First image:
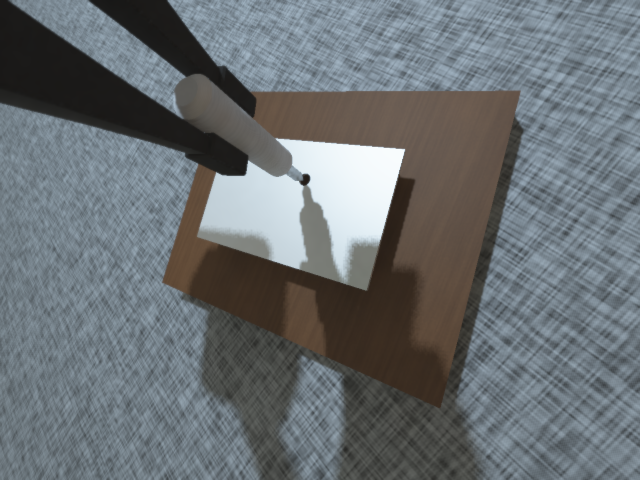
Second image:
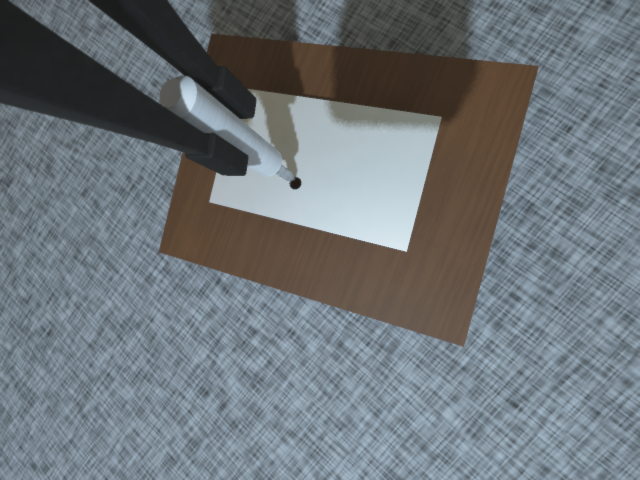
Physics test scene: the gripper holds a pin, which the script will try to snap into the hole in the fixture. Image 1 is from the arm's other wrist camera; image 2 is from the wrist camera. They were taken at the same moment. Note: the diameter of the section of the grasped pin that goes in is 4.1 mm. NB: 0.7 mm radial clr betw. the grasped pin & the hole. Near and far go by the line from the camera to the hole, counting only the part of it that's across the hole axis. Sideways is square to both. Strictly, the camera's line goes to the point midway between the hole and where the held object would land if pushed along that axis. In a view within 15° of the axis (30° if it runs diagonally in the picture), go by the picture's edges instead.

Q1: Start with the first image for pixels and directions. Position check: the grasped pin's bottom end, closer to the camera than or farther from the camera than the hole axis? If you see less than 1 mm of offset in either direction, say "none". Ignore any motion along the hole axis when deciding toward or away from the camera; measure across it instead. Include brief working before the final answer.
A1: The first image: tip at (303, 180), hole at (304, 179)
The second image: tip at (294, 180), hole at (295, 183)
Let g be the gap along the axis, d the offset away from the first image's camera, and s the offset downward in the first image
s ≈ 0.7 mm
In the first image it looks 0.3 mm out along the axis: 0.57 g + 0.82 d = 0.3
In the second image it looks 1.0 mm out along the axis: 0.37 g - 0.93 d - 0.02 s = 1.0
Solving: g = 1.3 mm, d = -0.6 mm
Answer: none
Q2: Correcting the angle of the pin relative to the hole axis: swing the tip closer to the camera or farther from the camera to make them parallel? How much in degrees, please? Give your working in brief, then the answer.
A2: Tip at (303, 180)
50 mm back along its center line: (228, 123)
If it were straight, that would be at (212, 115)
The difference has a component of 16.2 px closer to the camera
At about 2.64 px/mm, that's 16.2 / 2.64 = 6.1 mm
Its back end leans asin(6.1 / 50) = 7° that way, so its tip points farther from the camera
Answer: Closer, 7°
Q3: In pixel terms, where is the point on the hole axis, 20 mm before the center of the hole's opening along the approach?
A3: (278, 160)
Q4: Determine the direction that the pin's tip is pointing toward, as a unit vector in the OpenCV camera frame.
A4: [0.33, 0.10, 0.94]
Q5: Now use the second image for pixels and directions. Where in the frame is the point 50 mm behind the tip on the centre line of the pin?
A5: (215, 124)
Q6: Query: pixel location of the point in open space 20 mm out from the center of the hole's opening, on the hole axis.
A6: (277, 170)
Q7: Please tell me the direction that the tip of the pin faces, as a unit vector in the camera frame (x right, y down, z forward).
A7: [0.33, 0.10, 0.94]
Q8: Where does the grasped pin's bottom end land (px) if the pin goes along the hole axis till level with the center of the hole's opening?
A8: (295, 181)
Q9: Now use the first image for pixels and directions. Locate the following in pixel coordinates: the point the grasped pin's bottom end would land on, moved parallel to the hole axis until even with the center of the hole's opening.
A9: (304, 181)
